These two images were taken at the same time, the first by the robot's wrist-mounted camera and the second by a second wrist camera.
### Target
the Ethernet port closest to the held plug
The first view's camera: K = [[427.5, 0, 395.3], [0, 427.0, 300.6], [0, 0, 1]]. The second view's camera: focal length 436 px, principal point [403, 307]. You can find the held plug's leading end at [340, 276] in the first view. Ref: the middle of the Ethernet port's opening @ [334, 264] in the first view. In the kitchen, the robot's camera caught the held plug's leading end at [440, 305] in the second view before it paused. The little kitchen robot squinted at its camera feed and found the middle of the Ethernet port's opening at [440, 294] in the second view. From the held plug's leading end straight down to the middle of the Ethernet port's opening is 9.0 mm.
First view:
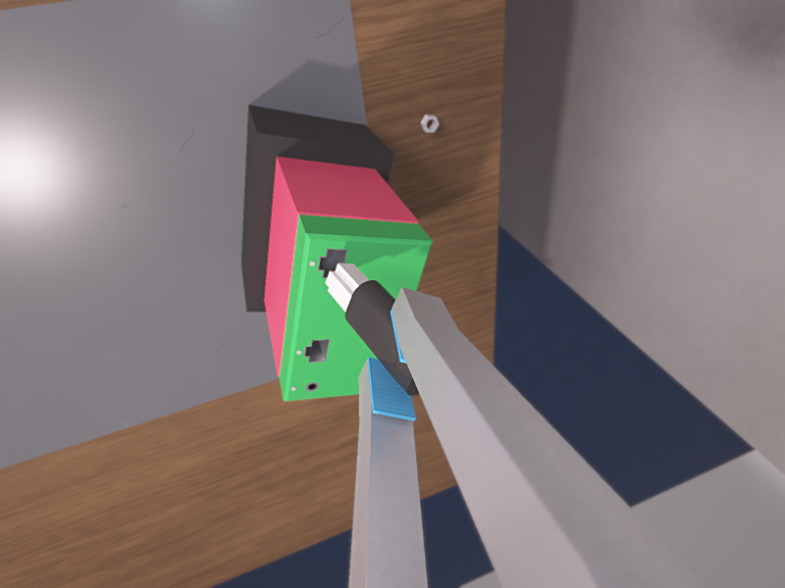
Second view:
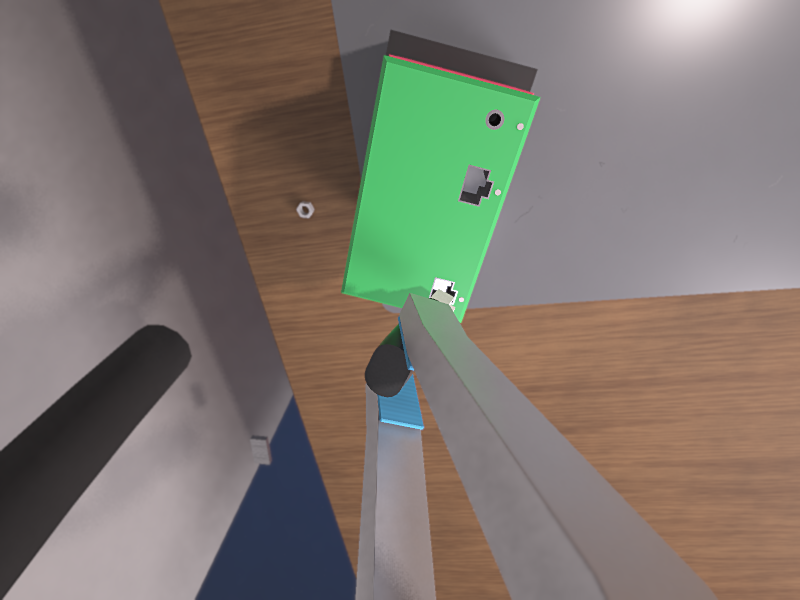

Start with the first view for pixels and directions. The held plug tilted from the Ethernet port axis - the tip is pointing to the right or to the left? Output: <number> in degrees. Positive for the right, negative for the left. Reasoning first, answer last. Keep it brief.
Tip at [340, 276]
30 mm back along its center line: [387, 329]
If it were straight, that would be at [363, 329]
The difference has a component of 22.5 px to the right
At about 3.23 px/mm, that's 22.5 / 3.23 = 7.0 mm
Its back end leans asin(7.0 / 30) = 13° that way, so its tip points to the left
Answer: -13
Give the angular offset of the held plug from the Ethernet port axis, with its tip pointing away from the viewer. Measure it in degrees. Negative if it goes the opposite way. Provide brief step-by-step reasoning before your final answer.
Tip at [340, 276]
30 mm back along its center line: [387, 329]
If it were straight, that would be at [363, 329]
The difference has a component of 11.6 px away from the viewer
At about 2.32 px/mm, that's 11.6 / 2.32 = 5.0 mm
Its back end leans asin(5.0 / 30) = 10° that way, so its tip points toward the viewer
Answer: -10
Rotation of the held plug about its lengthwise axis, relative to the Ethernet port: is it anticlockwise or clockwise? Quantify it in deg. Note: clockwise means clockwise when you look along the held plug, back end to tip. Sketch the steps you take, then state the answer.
Across its tip, its midline runs from [335, 290] to [345, 263]
Matched to the Ethernet port, that would run from [337, 289] to [343, 263]
So it's rolled about 10° clockwise
Answer: 10° clockwise
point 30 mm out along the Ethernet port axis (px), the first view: [355, 312]
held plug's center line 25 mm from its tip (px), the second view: [418, 332]
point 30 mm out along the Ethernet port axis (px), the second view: [438, 335]
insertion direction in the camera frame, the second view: [0.09, -0.48, 0.87]
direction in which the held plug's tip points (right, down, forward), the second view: [0.36, -0.36, 0.86]
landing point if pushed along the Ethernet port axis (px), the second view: [440, 294]
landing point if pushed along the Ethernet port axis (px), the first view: [334, 263]
